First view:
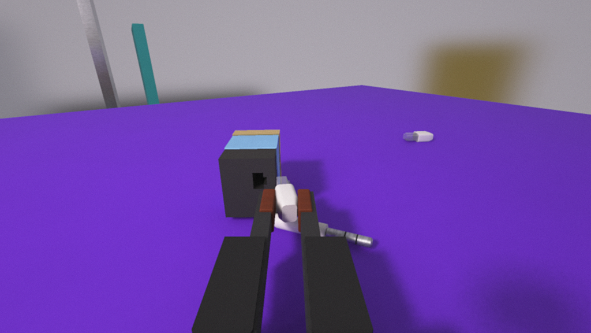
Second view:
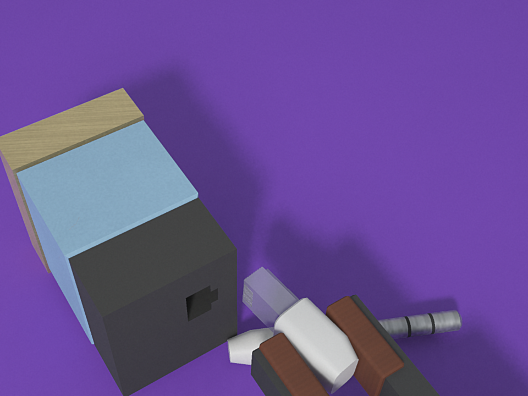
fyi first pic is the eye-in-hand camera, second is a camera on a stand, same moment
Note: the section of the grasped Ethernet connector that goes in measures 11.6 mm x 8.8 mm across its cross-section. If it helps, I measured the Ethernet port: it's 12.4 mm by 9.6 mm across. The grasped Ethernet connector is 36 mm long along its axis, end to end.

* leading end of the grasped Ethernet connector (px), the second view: (251, 283)
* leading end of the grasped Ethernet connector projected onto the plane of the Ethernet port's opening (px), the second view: (249, 281)
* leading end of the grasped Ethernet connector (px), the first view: (281, 183)
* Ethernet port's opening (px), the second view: (199, 303)
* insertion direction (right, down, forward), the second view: [-0.54, -0.67, 0.51]
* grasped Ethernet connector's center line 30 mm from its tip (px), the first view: (287, 207)
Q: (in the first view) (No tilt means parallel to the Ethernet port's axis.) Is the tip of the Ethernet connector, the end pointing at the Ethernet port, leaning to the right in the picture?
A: No
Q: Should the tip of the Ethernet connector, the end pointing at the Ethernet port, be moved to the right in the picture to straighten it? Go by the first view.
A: Yes
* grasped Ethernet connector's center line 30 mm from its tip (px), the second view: (327, 359)
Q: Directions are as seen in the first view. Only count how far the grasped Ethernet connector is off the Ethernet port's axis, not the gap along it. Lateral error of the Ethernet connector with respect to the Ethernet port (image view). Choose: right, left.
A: Right
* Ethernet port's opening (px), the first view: (258, 180)
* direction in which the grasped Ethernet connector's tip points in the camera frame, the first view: [-0.16, -0.41, 0.90]
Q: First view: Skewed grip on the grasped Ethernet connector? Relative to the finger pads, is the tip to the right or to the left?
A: left
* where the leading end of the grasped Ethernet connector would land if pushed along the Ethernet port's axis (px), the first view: (281, 183)
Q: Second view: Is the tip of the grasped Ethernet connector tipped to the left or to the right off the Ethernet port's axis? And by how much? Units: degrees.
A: left, 8°
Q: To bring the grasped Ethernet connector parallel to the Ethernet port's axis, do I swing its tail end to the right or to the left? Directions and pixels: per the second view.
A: left
